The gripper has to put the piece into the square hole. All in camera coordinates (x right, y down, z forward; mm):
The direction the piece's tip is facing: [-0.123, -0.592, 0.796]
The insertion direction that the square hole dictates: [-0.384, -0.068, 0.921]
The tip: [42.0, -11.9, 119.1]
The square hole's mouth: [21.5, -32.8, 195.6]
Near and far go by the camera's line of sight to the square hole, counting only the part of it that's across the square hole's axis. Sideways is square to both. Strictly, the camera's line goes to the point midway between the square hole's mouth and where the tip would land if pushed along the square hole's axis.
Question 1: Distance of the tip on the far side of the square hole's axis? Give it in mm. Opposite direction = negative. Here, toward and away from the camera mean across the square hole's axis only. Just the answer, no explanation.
-12.7

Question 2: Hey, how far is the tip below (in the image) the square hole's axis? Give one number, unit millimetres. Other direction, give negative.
13.8

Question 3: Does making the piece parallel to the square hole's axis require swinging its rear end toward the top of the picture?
Yes

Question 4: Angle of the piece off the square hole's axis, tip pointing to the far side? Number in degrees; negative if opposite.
18
